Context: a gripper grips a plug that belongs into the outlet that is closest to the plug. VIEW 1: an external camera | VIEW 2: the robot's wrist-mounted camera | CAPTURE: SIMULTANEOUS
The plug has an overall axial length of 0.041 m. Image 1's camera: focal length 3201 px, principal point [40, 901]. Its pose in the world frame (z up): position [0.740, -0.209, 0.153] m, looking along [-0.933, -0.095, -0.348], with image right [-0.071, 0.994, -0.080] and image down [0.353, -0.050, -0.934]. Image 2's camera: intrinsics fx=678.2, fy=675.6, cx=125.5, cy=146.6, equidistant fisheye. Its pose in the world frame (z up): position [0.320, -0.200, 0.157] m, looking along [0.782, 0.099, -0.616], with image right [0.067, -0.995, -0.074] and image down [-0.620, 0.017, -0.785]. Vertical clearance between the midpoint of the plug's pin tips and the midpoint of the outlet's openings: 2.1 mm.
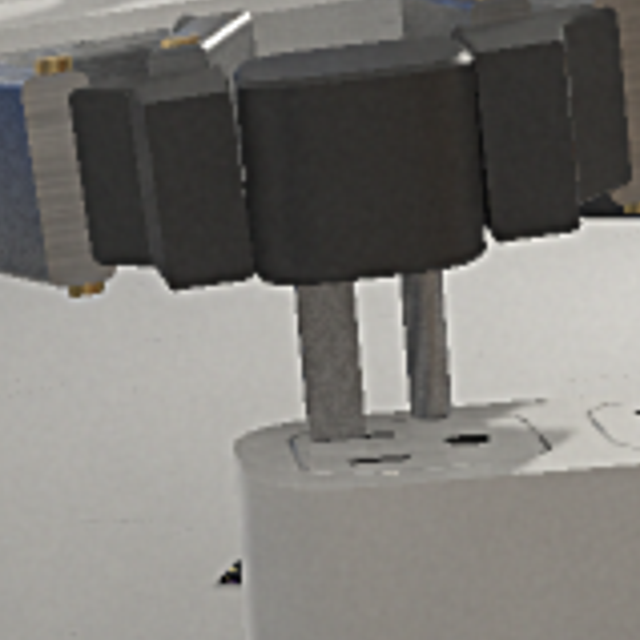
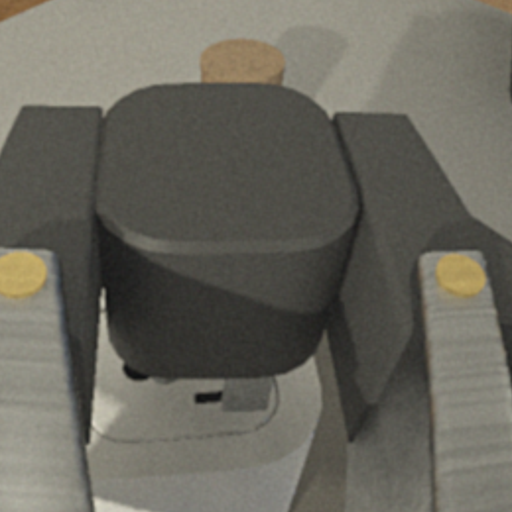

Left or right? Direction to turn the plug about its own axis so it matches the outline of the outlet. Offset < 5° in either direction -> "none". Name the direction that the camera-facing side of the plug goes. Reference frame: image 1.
none

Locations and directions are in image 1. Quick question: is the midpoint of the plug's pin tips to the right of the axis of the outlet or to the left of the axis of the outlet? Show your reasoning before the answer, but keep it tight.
Leading end at [380, 422], outlet at [416, 444]
Gap along the axis ≈ 2.1 mm
Pushed straight in, it lands at [381, 440]
Its miss has a component of 35.3 px left
Scale that way ≈ 8.77 px/mm
Offset = 35.3 / 8.77 = 4.0 mm
Answer: Left

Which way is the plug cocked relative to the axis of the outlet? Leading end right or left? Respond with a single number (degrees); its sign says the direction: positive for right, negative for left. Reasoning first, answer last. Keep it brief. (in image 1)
Leading end at [380, 422]
30 mm back along its center line: [358, 159]
If it were straight, that would be at [369, 158]
The difference has a component of 10.1 px left
At about 9.01 px/mm, that's 10.1 / 9.01 = 1.1 mm
Its top leans asin(1.1 / 30) = 2° that way, so its leading end points right
Answer: 2

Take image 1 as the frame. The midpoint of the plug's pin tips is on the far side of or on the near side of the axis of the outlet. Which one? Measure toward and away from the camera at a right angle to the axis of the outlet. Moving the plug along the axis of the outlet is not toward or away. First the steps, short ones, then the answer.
Image 1: leading end at [380, 422], outlet at [416, 444]
Image 2: leading end at [205, 372], outlet at [178, 364]
Let g be the gap along the axis, d the offset away from image 1's camera, and s the offset to the right in image 1
s ≈ -4.0 mm
In image 1 it looks 2.6 mm out along the axis: 0.98 g + 0.22 d = 2.6
In image 2 it looks -1.3 mm out along the axis: 0.55 g - 0.83 d + 0.06 s = -1.3
Solving: g = 2.1 mm, d = 2.6 mm
Answer: Far side

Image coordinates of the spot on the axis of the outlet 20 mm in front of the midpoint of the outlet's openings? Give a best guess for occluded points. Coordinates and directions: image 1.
[409, 268]

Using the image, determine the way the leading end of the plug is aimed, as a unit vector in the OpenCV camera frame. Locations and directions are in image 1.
[0.12, 0.93, 0.35]

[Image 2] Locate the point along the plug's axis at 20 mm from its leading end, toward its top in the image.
[213, 284]

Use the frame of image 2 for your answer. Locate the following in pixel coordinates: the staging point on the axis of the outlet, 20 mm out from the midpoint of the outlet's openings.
[176, 279]

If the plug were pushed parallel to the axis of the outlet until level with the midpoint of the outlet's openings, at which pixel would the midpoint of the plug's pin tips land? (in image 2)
[205, 379]

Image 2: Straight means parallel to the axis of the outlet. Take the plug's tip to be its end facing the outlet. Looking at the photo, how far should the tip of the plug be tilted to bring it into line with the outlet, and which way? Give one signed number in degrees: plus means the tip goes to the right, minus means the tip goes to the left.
2°

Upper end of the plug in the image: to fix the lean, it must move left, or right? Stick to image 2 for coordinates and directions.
left

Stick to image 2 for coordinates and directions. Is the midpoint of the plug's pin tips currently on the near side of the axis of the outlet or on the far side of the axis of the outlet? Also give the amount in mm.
Near side, 2.9 mm

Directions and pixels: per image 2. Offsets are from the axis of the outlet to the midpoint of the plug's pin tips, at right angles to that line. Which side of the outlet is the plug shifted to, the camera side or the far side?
The camera side, 2.9 mm.
